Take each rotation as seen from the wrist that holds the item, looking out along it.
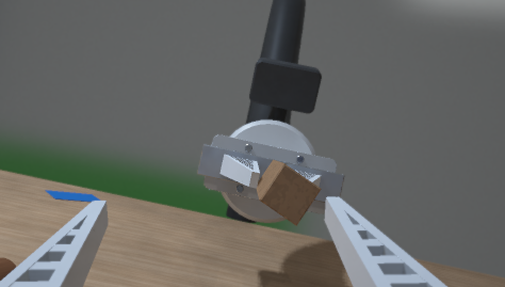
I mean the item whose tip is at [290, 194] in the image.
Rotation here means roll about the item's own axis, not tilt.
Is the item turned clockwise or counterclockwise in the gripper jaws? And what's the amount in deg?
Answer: counterclockwise, 22°
